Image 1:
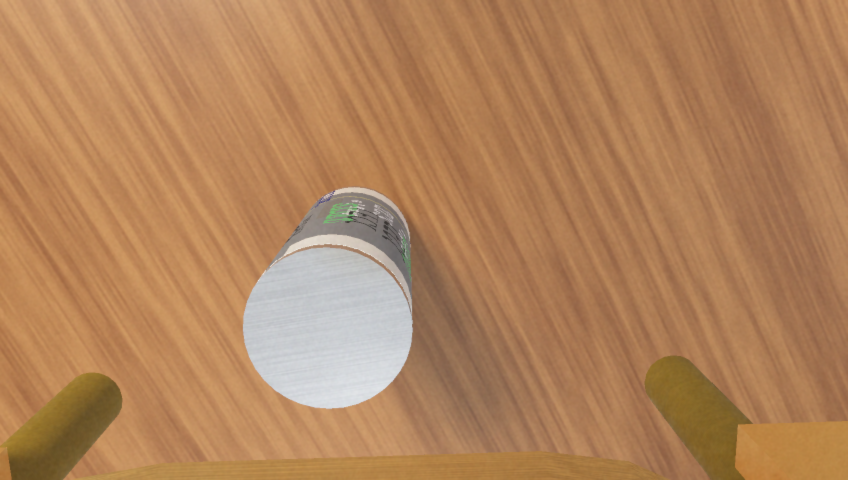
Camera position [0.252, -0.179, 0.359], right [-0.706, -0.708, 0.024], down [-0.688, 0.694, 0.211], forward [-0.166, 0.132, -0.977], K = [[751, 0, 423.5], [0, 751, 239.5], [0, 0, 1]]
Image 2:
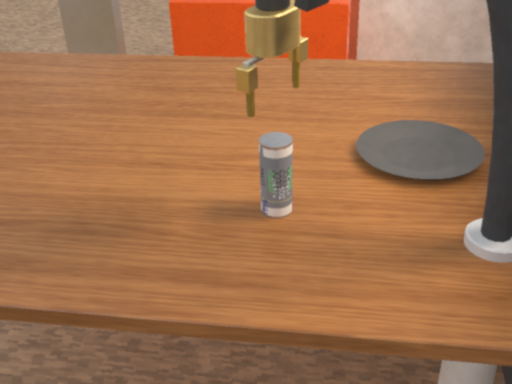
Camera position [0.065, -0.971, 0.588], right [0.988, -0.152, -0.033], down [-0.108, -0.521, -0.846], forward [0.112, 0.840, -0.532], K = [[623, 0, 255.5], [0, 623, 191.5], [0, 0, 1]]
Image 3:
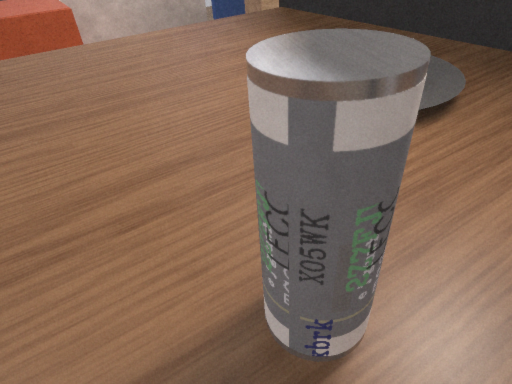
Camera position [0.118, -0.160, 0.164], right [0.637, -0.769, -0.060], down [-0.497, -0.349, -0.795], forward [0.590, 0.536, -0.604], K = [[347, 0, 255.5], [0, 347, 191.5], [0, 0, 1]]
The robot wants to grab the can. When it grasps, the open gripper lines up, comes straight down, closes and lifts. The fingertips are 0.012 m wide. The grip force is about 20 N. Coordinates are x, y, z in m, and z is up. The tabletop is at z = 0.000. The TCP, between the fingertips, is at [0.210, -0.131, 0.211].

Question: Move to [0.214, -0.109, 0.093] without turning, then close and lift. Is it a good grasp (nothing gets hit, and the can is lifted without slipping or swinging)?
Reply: Yes.
